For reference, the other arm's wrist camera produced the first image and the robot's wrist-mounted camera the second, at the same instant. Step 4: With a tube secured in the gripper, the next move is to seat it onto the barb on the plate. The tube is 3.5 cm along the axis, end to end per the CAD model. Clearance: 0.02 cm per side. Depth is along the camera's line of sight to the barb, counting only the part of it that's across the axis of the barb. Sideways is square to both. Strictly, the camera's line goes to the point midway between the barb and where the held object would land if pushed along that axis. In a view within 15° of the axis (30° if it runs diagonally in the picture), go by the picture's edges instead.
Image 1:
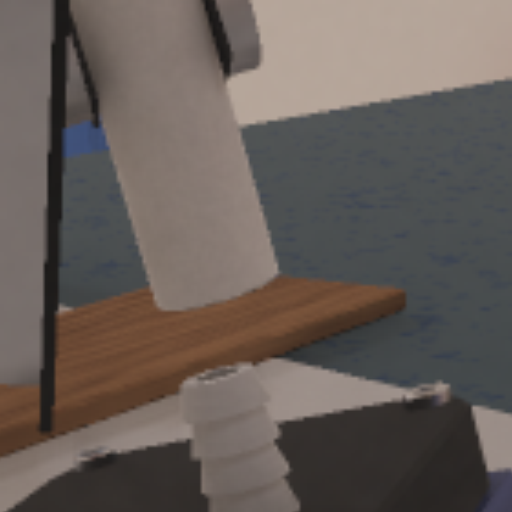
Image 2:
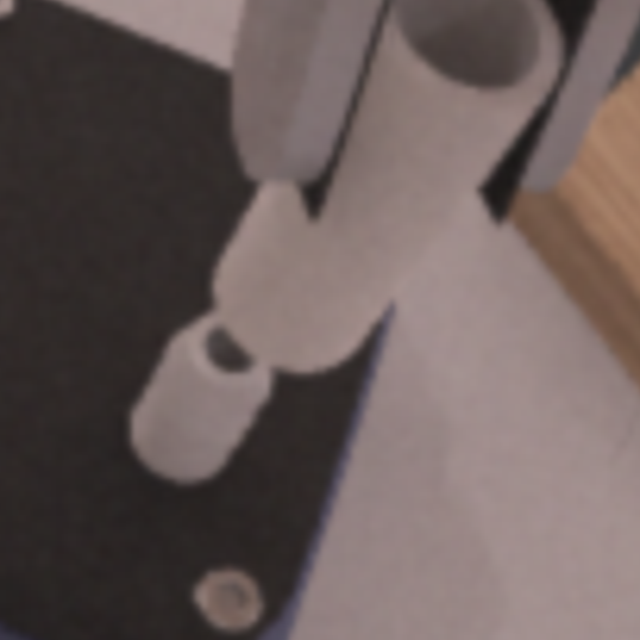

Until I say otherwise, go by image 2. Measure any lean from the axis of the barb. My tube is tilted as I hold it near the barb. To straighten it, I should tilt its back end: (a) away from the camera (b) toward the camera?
a

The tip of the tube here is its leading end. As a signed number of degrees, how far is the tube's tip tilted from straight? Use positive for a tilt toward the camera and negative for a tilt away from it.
-5°
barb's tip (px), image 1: [216, 374]
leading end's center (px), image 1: [218, 290]
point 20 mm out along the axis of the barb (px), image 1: [162, 175]
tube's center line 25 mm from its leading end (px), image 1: [144, 37]
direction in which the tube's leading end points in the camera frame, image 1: [0.29, 0.93, 0.23]
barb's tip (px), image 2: [231, 349]
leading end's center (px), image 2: [290, 300]
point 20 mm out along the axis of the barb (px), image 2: [315, 202]
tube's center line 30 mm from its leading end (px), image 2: [440, 68]
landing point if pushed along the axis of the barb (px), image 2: [258, 353]
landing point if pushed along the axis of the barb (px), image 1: [239, 368]
